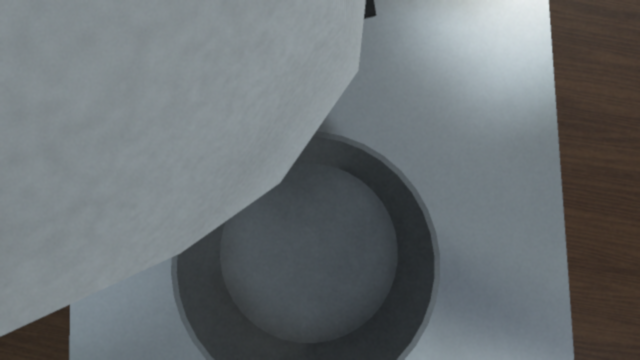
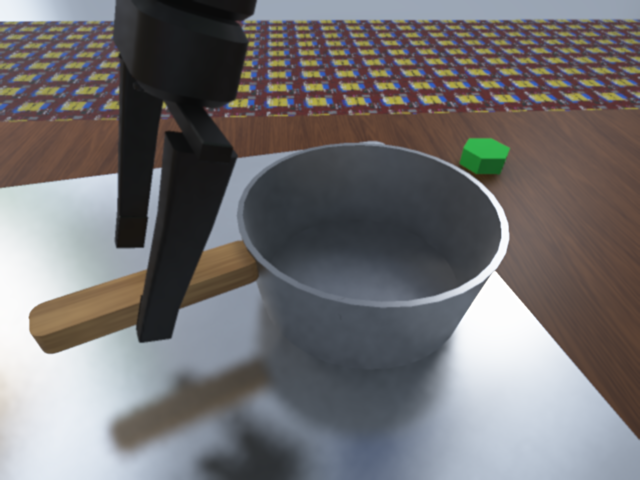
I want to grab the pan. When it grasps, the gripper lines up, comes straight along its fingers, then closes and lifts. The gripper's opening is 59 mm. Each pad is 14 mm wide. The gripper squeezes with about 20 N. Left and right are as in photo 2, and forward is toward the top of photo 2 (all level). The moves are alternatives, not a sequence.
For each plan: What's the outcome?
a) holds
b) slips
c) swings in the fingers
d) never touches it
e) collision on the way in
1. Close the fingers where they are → d
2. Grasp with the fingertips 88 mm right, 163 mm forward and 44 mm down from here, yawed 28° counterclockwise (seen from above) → e
